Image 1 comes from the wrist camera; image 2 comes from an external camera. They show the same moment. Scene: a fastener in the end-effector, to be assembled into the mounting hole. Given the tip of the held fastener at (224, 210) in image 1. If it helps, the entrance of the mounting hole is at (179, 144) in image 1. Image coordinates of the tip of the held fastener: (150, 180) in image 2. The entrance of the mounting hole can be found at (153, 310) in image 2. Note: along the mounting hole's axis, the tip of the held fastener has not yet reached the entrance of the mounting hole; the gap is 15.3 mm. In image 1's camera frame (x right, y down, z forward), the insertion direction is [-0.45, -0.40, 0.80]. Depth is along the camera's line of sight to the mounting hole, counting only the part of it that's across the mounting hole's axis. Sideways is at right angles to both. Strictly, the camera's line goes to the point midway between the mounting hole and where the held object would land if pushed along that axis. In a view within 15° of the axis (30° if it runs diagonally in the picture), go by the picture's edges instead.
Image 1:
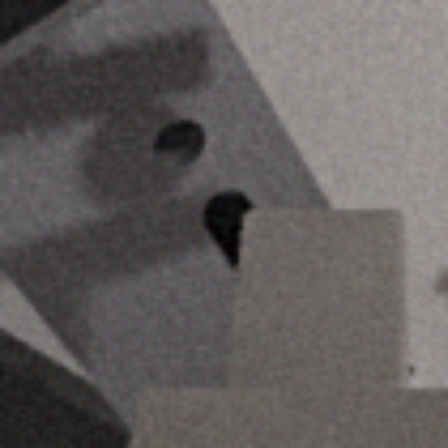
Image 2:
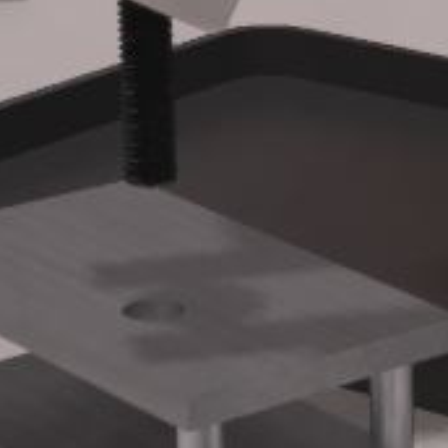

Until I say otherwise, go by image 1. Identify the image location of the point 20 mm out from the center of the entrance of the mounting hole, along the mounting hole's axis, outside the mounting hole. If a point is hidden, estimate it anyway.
(241, 234)
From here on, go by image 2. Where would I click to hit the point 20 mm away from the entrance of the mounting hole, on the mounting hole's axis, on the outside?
(147, 138)
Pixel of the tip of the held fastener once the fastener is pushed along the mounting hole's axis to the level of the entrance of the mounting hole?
(154, 310)
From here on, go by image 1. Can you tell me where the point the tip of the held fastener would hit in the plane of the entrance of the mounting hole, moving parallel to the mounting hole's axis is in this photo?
(178, 142)
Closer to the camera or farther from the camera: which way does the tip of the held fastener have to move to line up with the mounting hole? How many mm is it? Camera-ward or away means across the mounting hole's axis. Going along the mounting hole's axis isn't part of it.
Farther, 0.3 mm
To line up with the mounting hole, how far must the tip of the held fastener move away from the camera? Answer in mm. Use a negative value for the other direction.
0.3
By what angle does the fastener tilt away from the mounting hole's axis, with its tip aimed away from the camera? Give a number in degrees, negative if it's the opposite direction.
0
